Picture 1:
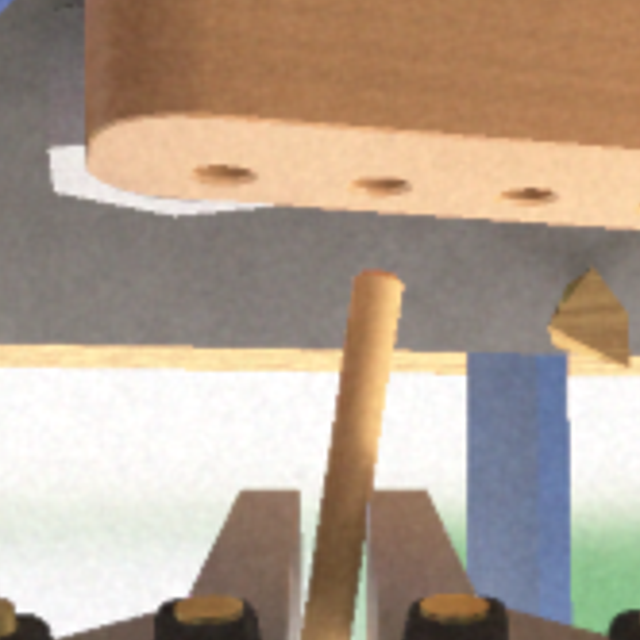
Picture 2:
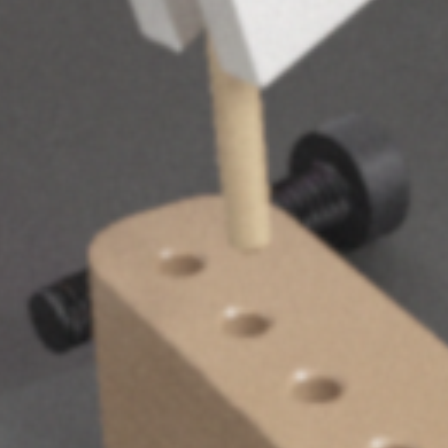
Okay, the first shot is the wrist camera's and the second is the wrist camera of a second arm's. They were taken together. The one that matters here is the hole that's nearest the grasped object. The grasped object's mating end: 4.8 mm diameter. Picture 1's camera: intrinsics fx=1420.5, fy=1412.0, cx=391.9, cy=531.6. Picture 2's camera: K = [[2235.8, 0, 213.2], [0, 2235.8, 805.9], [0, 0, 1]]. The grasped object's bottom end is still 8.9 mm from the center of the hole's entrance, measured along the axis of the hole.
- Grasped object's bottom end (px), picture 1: (379, 275)
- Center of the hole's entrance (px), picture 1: (378, 187)
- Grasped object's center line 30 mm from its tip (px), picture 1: (334, 581)
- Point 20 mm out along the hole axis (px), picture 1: (380, 390)
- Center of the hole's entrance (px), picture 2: (245, 321)
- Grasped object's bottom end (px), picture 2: (249, 247)
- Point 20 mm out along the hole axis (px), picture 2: (240, 156)
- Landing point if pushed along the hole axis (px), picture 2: (251, 318)
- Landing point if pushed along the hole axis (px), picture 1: (378, 184)
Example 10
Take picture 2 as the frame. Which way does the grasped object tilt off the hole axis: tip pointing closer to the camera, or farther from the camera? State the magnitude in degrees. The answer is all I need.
Closer, 8.4°
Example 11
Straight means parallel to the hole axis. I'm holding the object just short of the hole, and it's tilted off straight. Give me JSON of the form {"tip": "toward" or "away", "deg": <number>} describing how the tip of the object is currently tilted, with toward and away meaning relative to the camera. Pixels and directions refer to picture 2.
{"tip": "toward", "deg": 8.4}
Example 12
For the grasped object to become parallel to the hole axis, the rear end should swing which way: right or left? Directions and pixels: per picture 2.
Right
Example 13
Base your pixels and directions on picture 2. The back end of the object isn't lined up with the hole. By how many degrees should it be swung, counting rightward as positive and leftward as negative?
+3.4°
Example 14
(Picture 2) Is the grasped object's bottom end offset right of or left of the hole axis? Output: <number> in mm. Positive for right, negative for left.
0.7
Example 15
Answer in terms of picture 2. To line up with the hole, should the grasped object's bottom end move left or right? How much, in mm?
Left, 0.7 mm
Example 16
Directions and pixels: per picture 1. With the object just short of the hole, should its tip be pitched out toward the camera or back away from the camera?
Out toward the camera
